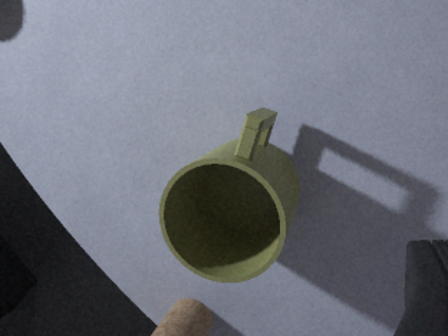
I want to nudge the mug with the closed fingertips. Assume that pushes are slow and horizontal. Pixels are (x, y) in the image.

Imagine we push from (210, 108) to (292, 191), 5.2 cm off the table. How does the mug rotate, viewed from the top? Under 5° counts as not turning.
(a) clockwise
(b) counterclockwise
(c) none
a
